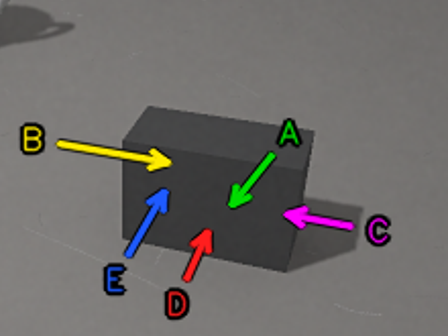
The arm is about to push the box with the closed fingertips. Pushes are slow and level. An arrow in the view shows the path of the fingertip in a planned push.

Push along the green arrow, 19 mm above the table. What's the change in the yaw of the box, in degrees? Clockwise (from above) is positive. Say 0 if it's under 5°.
41
